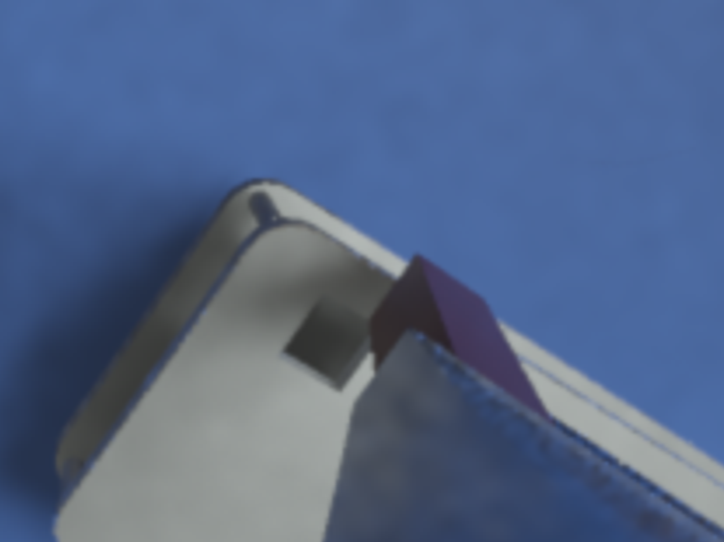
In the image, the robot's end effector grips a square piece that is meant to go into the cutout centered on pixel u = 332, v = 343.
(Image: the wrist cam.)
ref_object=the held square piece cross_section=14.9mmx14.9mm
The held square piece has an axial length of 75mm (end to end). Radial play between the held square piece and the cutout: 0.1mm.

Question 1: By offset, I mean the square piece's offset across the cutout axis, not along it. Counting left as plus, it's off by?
-13.7 mm
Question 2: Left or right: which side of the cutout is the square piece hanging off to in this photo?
right
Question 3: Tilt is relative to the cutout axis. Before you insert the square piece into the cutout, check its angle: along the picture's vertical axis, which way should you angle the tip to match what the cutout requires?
Up
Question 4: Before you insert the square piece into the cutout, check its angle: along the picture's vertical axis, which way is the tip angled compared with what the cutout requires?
Down
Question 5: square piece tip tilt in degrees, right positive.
13
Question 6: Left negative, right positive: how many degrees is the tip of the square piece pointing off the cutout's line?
13°
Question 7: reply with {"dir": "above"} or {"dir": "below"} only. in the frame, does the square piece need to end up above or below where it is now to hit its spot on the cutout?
{"dir": "below"}
